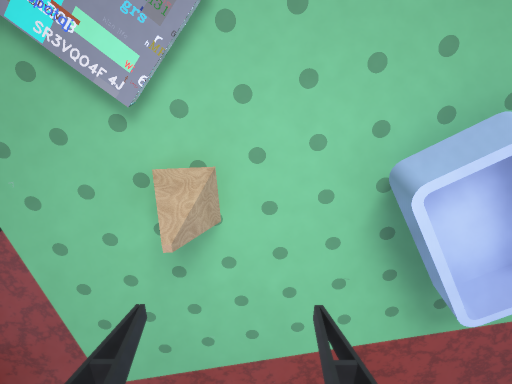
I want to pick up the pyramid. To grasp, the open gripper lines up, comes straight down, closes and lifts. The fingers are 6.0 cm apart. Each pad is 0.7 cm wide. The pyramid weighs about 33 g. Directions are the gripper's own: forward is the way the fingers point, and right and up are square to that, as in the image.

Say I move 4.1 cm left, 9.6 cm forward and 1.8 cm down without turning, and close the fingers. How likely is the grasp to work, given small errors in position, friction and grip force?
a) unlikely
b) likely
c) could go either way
b

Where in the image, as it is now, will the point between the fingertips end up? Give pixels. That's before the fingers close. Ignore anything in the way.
[175, 218]
